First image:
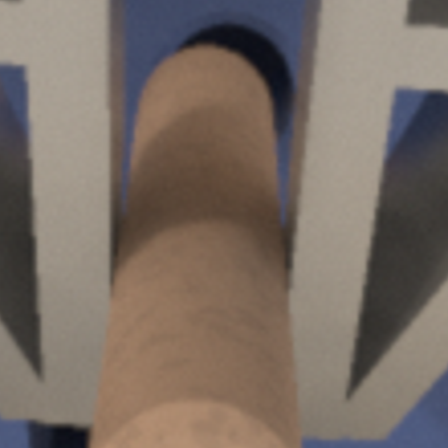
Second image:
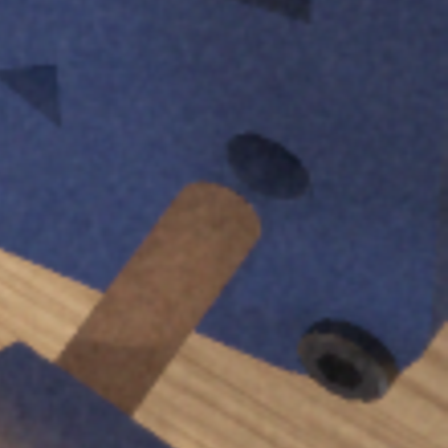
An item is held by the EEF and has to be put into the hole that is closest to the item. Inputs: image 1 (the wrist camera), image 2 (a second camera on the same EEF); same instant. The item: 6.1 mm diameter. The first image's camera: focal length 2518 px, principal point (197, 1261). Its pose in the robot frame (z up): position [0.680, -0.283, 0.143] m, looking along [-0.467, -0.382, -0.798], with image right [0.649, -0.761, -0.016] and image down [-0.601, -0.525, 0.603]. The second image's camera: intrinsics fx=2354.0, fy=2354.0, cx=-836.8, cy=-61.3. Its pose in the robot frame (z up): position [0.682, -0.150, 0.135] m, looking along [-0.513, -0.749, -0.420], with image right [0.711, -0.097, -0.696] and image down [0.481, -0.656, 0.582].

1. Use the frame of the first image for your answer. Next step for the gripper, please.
Swing the item's back end 3° down in the image, pivoting on its tip. Move the item 1.0 mm right. Then push it straight in.
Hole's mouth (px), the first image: (227, 99)
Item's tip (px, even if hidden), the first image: (204, 118)
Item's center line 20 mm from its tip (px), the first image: (202, 217)
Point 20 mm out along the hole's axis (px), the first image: (224, 214)
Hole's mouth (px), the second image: (262, 172)
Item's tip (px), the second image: (223, 208)
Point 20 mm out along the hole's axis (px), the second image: (121, 347)
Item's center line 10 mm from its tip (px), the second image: (158, 298)
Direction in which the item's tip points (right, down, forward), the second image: [0.67, -0.59, 0.46]
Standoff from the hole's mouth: 5.6 mm
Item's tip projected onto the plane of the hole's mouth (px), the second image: (261, 161)
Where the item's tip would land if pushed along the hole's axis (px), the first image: (206, 89)
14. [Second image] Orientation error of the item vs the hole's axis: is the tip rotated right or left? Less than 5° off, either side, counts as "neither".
neither
